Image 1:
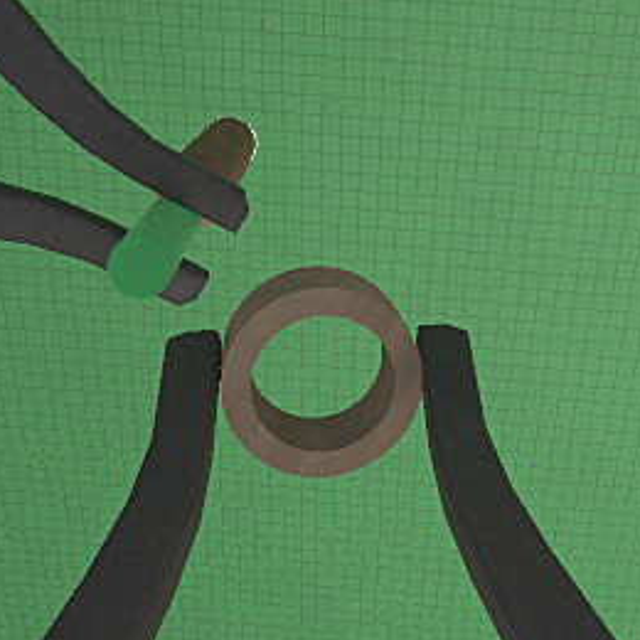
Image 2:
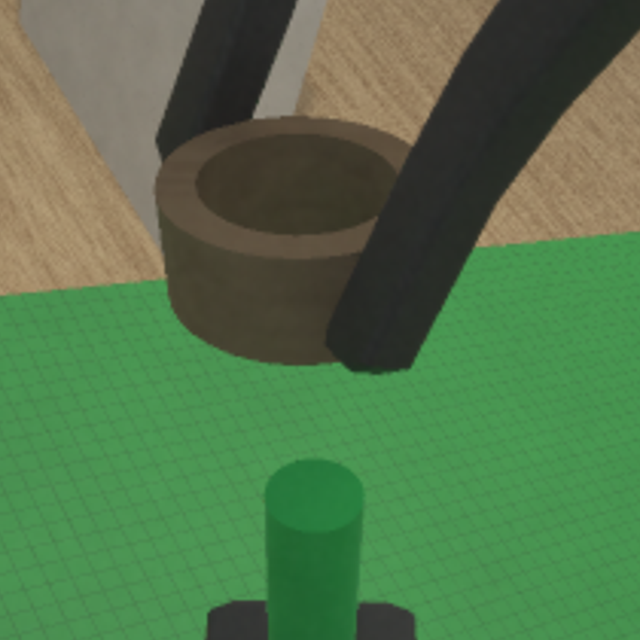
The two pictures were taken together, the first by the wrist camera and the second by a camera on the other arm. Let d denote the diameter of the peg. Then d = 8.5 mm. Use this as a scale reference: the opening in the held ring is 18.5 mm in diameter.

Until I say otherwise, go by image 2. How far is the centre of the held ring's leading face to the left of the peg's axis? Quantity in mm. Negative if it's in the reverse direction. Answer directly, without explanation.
1.3
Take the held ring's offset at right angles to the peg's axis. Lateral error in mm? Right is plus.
-1.3 mm
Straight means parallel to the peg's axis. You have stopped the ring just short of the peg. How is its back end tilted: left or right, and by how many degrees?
Left, 2°
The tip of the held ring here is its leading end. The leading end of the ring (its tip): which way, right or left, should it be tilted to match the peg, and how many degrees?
Left, 2°
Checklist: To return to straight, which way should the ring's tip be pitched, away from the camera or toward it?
The tip should be pitched 4° away from the camera.
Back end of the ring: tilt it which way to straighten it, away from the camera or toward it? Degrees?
Toward the camera, 4°
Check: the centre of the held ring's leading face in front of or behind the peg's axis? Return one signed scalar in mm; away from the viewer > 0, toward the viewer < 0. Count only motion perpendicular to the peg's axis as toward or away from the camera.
26.4
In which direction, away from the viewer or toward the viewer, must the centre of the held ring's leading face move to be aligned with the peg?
Toward
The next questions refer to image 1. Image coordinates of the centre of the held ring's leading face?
(316, 355)
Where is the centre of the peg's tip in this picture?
(139, 268)
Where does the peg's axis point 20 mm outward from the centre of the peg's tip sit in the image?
(108, 311)
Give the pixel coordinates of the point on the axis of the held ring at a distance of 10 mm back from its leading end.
(322, 381)
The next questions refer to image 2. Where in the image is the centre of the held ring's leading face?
(302, 287)
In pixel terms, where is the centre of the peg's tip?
(314, 494)
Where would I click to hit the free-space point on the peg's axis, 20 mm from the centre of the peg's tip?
(318, 304)
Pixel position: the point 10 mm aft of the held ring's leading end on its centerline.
(298, 194)
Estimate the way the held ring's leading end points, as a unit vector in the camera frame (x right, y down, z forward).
[-0.04, 0.70, 0.72]
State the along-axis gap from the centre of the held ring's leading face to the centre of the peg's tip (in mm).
1.2 mm
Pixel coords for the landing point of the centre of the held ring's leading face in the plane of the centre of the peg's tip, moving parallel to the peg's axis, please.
(302, 297)
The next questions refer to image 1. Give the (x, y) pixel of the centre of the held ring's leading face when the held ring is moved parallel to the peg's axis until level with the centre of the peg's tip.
(316, 352)
